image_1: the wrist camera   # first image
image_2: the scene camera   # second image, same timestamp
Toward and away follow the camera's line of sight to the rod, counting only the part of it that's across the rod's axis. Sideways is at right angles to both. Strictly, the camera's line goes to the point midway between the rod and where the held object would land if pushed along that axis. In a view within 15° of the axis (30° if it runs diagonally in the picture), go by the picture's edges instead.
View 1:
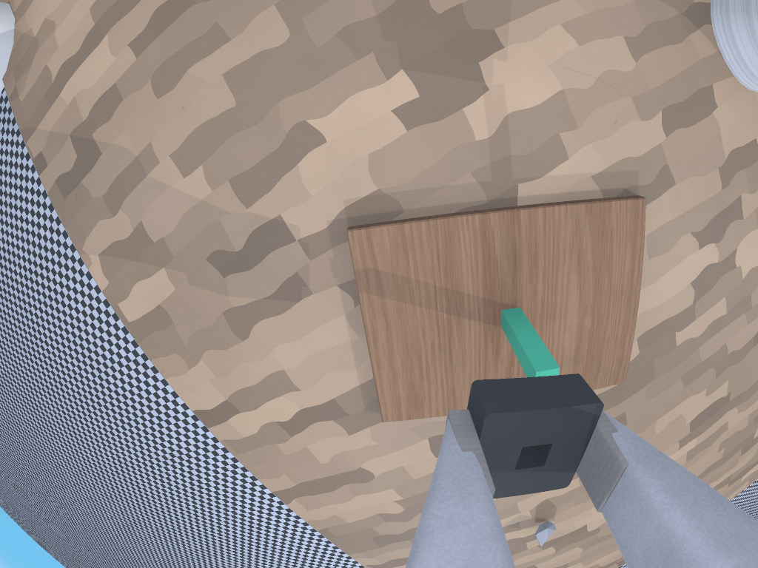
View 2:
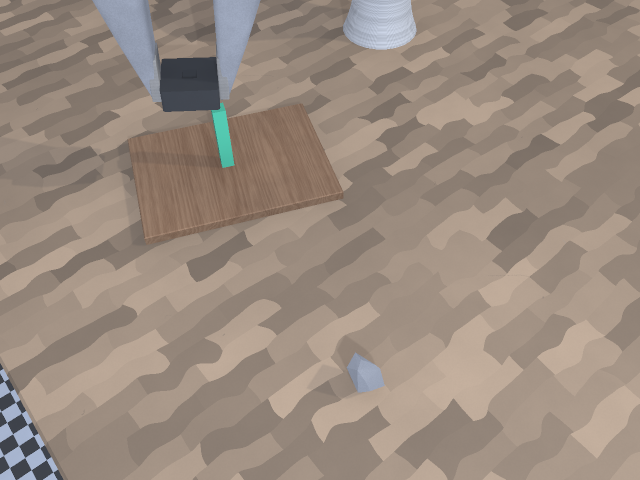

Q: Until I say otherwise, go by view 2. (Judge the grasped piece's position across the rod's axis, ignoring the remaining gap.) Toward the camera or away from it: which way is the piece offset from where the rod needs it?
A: Toward

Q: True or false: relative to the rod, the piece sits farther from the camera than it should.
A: False

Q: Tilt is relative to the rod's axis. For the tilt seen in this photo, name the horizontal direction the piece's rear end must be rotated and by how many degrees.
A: Left, 4°

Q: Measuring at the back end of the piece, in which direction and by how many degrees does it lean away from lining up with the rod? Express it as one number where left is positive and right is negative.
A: -4°

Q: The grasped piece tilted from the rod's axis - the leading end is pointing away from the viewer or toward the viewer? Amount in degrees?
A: 0°

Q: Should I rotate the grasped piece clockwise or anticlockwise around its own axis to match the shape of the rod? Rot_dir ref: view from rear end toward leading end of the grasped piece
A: anticlockwise

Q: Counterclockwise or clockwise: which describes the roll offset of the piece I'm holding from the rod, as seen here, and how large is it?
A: Clockwise, 10°.
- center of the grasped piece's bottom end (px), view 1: (517,423)
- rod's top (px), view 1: (547,380)
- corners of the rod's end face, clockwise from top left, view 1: (535,372), (559,367), (557,388), (534,392)
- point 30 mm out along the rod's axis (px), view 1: (578,438)
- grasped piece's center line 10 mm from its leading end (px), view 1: (528,444)
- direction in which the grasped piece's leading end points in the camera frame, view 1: [-0.02, -0.32, 0.95]
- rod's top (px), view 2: (217,107)
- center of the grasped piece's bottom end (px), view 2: (192,94)
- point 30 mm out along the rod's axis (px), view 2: (211,69)
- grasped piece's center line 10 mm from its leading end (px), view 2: (190,80)
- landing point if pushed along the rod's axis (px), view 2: (196,114)
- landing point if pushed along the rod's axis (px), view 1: (506,392)
